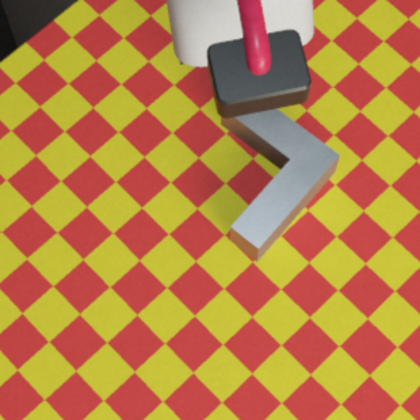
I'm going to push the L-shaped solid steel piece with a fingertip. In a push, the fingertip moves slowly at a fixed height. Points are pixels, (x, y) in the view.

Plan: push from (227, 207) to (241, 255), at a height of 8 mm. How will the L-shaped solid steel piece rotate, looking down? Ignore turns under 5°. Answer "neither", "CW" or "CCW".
CCW
